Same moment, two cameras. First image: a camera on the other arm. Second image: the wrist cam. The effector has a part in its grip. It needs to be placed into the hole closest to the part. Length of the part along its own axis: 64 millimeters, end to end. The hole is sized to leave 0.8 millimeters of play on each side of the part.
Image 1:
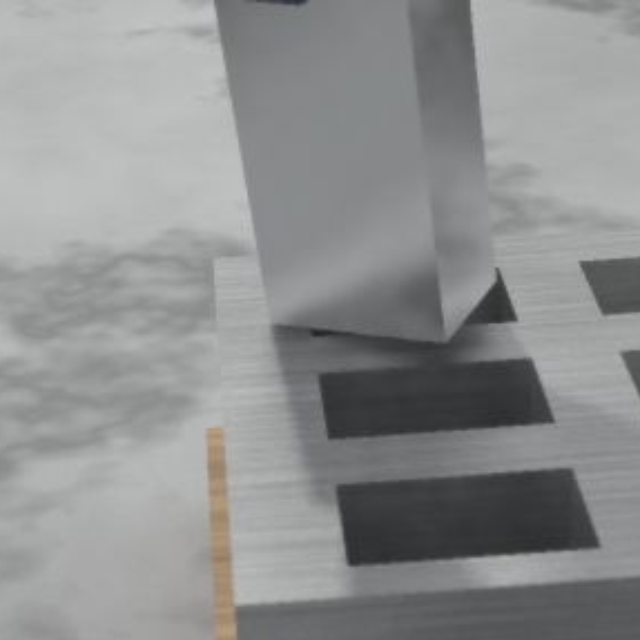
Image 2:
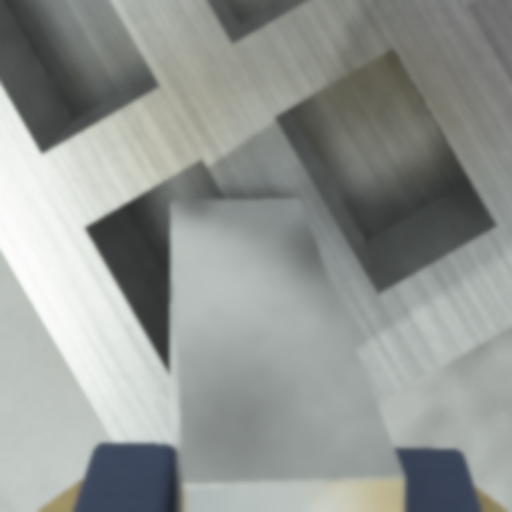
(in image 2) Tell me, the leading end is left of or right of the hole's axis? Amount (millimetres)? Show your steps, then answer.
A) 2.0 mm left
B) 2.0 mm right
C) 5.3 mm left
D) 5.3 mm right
Leading end at (234, 295), hole at (194, 281)
Gap along the axis ≈ 1.7 mm
Pushed straight in, it lands at (234, 290)
Its miss has a component of 41.5 px right
Scale that way ≈ 7.8 px/mm
Offset = 41.5 / 7.8 = 5.3 mm
Answer: D
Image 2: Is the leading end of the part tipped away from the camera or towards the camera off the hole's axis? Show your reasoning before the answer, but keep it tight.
Leading end at (234, 295)
30 mm back along its center line: (253, 413)
If it were straight, that would be at (221, 396)
The difference has a component of 11.5 px away from the camera
At about 9.84 px/mm, that's 11.5 / 9.84 = 1.2 mm
Its back end leans asin(1.2 / 30) = 2° that way, so its leading end points towards the camera
Answer: towards
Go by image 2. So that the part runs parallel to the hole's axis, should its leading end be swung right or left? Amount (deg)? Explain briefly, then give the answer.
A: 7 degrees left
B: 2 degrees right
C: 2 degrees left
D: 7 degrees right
Leading end at (234, 295)
30 mm back along its center line: (253, 413)
If it were straight, that would be at (221, 396)
The difference has a component of 34.7 px right
At about 9.87 px/mm, that's 34.7 / 9.87 = 3.5 mm
Its back end leans asin(3.5 / 30) = 7° that way, so its leading end points left
Answer: D
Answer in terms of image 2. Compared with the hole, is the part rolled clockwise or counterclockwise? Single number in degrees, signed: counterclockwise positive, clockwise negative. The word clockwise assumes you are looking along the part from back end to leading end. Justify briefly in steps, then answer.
Across its leading end, its midline runs from (170, 296) to (297, 293)
Matched to the hole, that would run from (179, 328) to (289, 262)
So it's rolled about 31° clockwise
Answer: -31
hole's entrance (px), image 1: (407, 301)
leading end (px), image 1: (383, 303)
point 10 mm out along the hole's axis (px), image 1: (406, 228)
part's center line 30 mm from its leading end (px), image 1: (353, 81)
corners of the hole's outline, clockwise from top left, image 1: (303, 282), (498, 267), (518, 321), (312, 337)
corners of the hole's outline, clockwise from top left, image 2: (83, 227), (202, 158), (305, 336), (186, 404)
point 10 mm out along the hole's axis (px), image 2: (187, 309)
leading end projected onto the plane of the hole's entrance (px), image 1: (383, 315)
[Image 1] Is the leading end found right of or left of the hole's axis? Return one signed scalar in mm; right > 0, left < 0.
-3.2
